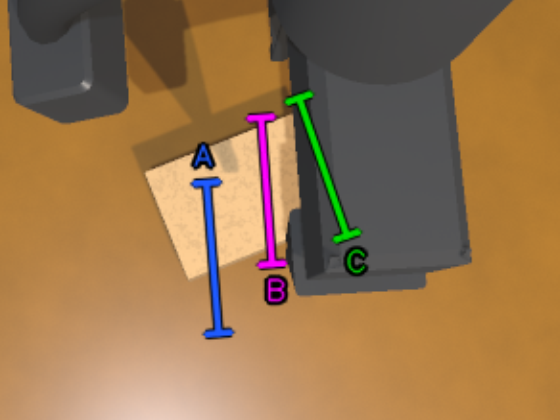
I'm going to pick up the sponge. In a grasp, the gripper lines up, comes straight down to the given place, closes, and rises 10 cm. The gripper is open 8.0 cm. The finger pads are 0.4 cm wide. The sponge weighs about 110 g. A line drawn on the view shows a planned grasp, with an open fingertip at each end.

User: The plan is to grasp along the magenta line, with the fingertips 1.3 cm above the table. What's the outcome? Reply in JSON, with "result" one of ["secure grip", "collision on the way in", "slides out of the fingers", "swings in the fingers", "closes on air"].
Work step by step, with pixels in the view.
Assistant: Open fingertips: [261, 117] and [272, 264]
Way in: clear.
The fingers overlap it by 1.3 cm from their tips.
Width at the pads: 6.4 cm
Once gripped, the pads press on it about 20° from head-on.
Weight: about 110 g
Center of mass: [246, 196], 1.2 cm horizontally from the middle of where it's gripped
The pads can hold that.
Answer: {"result": "secure grip"}
